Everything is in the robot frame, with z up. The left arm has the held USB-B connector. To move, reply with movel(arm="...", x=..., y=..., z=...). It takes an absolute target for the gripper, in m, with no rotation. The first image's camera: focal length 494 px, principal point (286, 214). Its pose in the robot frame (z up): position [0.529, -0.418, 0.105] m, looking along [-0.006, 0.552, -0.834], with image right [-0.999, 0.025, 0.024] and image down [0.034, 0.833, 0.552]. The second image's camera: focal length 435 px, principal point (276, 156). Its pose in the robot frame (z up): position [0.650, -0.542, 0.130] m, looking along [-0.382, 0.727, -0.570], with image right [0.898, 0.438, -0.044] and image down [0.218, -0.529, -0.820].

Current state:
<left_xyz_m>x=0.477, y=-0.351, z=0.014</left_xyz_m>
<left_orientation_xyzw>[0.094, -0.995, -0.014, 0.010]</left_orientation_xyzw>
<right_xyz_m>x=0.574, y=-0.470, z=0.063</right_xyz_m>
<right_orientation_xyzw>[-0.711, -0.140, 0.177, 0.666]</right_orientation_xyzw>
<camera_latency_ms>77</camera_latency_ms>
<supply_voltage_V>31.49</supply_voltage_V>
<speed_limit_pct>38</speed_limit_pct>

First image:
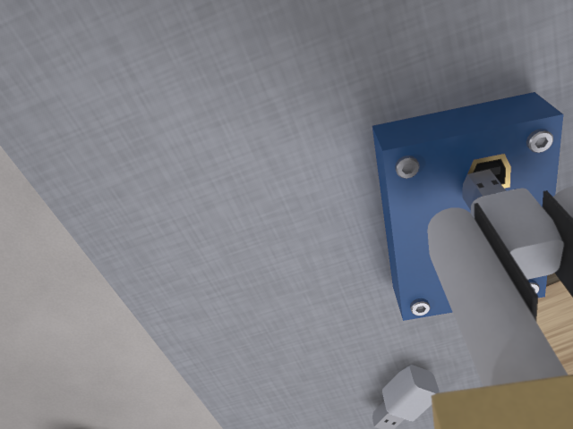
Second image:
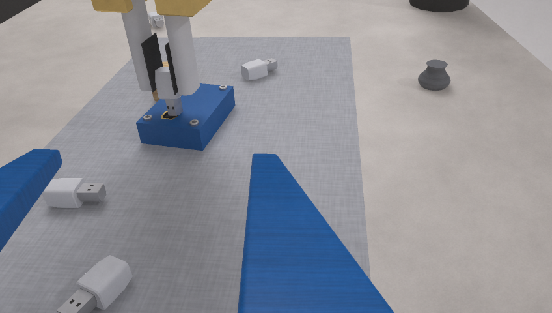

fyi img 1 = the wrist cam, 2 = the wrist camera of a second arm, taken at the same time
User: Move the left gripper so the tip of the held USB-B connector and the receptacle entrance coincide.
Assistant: movel(arm="left", x=0.474, y=-0.353, z=0.013)
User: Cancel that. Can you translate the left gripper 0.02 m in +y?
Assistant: movel(arm="left", x=0.477, y=-0.331, z=0.014)
